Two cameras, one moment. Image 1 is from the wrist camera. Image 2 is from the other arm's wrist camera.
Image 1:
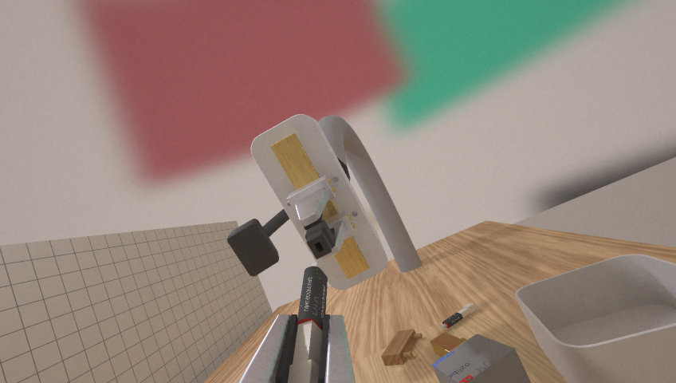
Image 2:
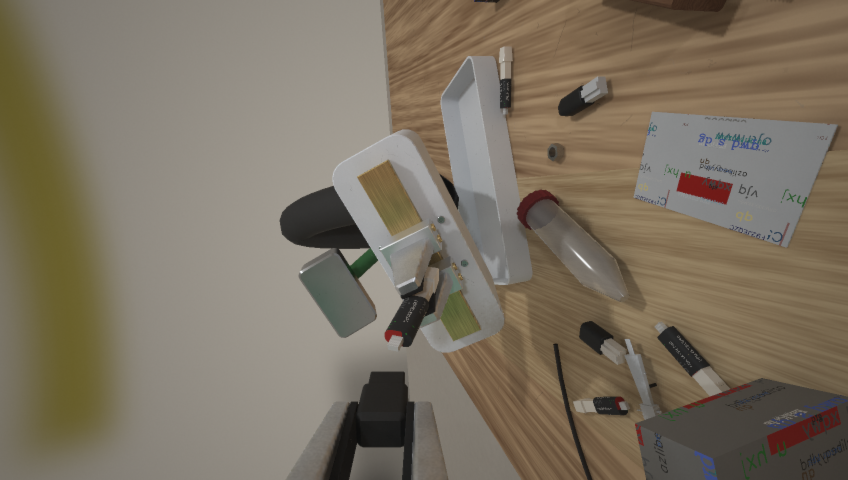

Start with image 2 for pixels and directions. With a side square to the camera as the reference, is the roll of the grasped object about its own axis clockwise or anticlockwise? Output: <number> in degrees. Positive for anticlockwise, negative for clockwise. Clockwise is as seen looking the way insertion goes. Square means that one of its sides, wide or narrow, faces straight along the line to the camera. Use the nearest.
-24
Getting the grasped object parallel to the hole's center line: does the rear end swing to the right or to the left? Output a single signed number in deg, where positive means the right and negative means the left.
-15
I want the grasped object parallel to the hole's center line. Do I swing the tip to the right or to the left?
right
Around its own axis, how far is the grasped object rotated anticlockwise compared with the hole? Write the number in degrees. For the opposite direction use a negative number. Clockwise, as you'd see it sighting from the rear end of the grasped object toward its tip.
0
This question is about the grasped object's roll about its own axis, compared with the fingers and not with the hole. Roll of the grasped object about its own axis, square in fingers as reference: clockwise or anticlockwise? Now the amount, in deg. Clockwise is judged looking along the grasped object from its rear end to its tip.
anticlockwise, 28 degrees
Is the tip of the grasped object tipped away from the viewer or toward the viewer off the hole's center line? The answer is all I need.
away
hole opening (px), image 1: (319, 247)
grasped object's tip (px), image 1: (317, 265)
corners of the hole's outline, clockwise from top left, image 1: (313, 244), (319, 241), (324, 249), (318, 252)
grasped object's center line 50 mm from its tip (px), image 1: (306, 373)
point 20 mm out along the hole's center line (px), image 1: (317, 263)
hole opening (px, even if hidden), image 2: (388, 382)
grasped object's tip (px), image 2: (392, 348)
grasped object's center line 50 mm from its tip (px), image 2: (426, 284)
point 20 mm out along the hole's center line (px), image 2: (392, 351)
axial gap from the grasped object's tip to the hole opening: 0.0227 m
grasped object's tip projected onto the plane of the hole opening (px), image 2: (387, 382)
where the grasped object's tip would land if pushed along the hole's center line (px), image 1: (318, 246)
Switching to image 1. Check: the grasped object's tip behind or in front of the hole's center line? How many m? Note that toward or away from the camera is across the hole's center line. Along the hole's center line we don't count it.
in front, 0.0001 m
